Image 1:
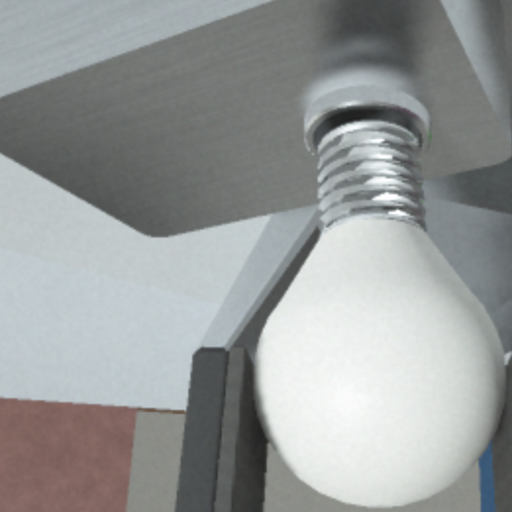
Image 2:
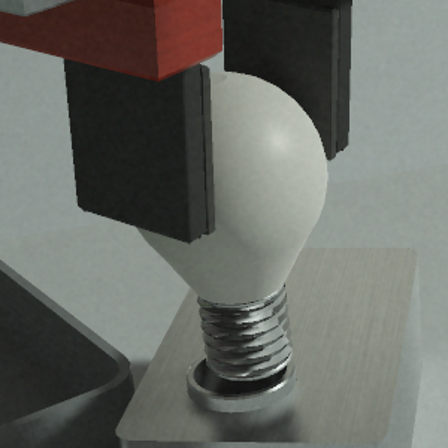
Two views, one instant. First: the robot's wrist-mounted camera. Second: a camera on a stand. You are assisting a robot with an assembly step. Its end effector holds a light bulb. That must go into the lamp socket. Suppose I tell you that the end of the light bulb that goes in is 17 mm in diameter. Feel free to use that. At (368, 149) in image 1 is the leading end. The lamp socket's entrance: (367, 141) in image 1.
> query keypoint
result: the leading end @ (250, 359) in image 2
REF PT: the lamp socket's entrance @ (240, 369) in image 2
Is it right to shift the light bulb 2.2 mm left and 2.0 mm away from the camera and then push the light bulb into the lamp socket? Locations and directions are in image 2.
No. Swing the light bulb's tail end 3° away from the camera, pivoting on its leading end. Then make that move, and slide it straight in.

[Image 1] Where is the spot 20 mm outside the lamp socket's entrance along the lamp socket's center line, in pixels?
(366, 251)

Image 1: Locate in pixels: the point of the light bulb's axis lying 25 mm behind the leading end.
(375, 293)

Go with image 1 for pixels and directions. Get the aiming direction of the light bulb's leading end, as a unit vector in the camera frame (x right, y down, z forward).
[-0.05, -0.95, 0.31]

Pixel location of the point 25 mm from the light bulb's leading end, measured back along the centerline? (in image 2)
(234, 243)

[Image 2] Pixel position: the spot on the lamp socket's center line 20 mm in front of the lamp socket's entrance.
(229, 277)

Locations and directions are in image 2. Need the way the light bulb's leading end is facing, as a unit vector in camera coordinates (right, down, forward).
[0.07, 0.86, 0.50]

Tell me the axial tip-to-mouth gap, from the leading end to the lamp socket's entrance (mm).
3.3

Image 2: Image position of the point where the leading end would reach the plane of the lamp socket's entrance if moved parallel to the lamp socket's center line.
(252, 373)

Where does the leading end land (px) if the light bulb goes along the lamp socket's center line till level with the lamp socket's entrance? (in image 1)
(368, 131)
